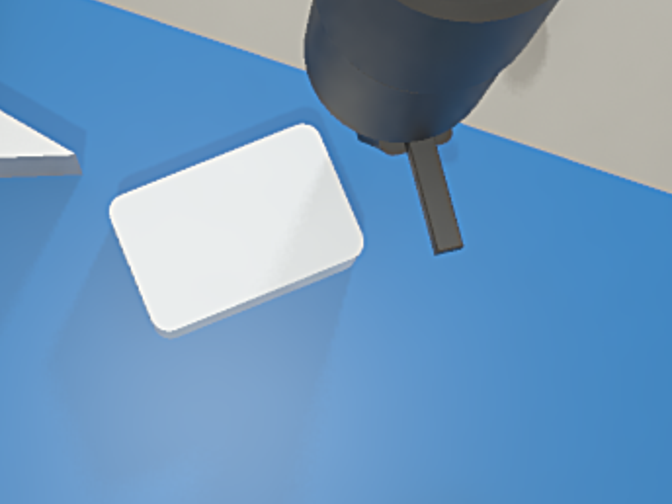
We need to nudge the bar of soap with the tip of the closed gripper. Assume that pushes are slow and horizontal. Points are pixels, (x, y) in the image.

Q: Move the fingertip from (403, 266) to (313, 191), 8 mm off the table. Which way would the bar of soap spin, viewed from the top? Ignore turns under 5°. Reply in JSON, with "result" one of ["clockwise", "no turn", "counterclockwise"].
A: {"result": "counterclockwise"}
